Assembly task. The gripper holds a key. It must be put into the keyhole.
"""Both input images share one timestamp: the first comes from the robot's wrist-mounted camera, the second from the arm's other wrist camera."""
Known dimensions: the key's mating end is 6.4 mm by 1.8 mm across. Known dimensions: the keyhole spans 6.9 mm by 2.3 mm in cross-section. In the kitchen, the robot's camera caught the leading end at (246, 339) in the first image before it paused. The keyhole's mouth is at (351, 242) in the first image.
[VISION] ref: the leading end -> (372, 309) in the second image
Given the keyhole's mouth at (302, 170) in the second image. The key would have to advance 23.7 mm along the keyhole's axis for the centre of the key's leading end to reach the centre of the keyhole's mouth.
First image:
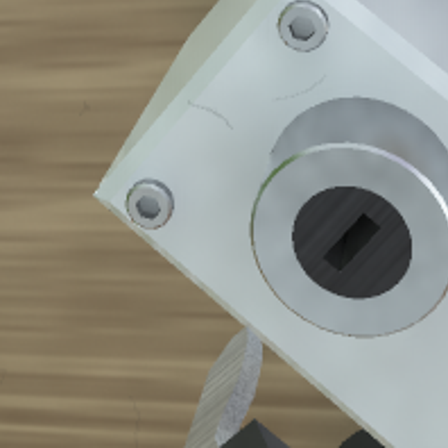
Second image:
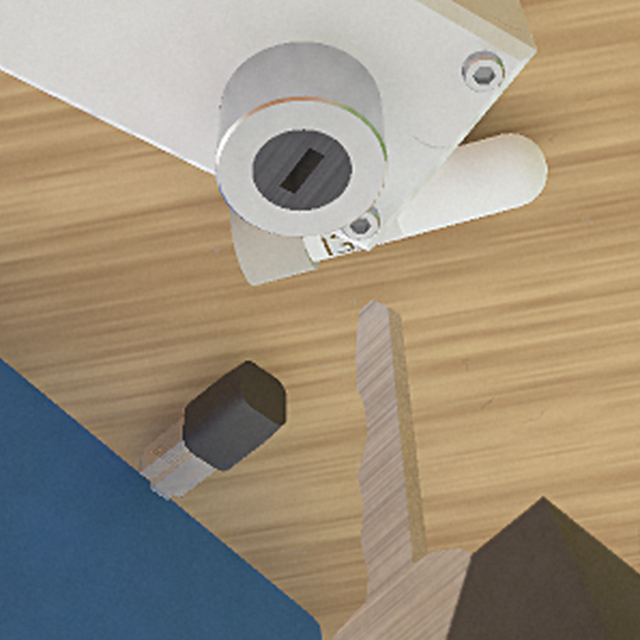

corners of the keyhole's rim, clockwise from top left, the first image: (363, 212), (381, 227), (339, 272), (322, 257)
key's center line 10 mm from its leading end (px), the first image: (227, 404)
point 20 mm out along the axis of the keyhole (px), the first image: (332, 343)
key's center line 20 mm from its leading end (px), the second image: (384, 460)
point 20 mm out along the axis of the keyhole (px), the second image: (303, 281)
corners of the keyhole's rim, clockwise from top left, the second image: (309, 147), (325, 155), (294, 193), (279, 185)
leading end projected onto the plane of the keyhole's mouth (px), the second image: (361, 175)
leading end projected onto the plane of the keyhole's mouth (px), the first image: (281, 222)
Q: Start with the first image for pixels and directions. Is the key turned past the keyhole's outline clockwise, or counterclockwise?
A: clockwise
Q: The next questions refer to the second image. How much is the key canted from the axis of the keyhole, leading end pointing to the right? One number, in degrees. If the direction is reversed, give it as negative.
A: 0.0
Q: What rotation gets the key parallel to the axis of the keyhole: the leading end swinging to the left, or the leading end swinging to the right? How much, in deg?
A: 0.0 degrees
